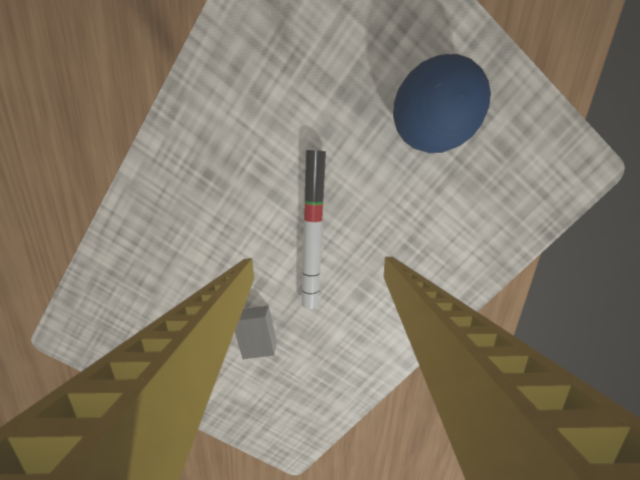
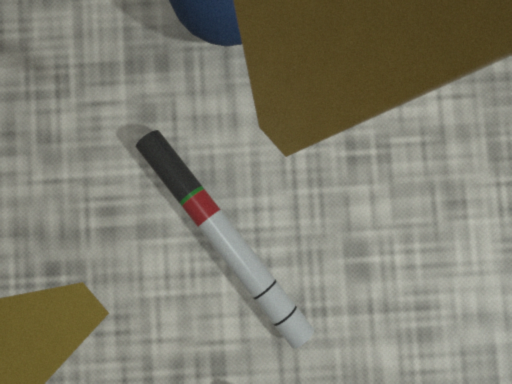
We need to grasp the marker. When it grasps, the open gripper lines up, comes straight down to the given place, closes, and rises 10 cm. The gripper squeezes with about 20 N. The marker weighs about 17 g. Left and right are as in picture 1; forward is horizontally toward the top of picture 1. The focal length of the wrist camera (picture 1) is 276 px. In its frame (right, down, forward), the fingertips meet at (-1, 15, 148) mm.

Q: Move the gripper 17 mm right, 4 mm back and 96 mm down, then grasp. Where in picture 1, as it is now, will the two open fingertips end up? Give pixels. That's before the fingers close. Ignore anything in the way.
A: (297, 226) and (378, 225)

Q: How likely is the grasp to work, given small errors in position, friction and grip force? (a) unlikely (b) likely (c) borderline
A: b
